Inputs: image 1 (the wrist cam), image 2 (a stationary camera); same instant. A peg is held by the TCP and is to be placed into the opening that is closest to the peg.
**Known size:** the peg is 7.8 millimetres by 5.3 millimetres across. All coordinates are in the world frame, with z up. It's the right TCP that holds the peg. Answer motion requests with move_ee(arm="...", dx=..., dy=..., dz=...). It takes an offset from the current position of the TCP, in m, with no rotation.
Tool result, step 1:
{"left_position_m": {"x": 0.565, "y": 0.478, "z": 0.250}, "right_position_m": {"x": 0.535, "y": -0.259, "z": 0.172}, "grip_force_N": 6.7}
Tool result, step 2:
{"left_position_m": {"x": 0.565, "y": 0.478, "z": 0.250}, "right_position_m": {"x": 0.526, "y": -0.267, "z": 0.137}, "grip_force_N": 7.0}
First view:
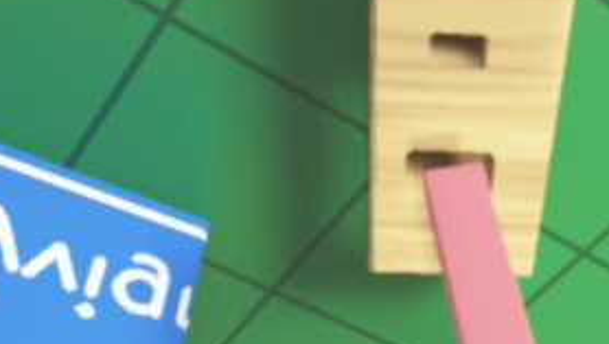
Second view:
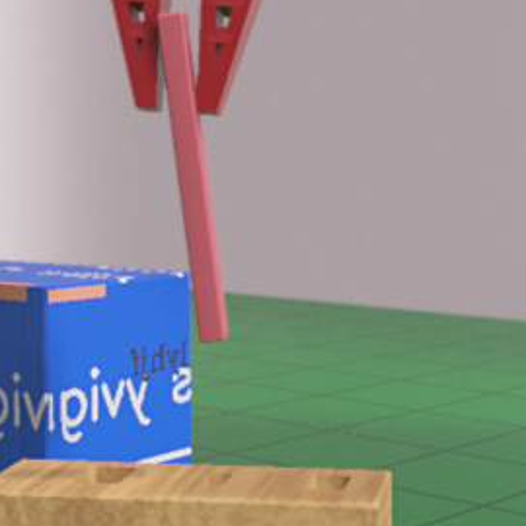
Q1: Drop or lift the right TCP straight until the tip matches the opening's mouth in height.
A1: move_ee(arm="right", dx=0.000, dy=0.000, dz=-0.030)

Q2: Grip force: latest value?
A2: 7.0 N

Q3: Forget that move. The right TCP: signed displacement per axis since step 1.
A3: {"x": -0.009, "y": -0.008, "z": -0.035}
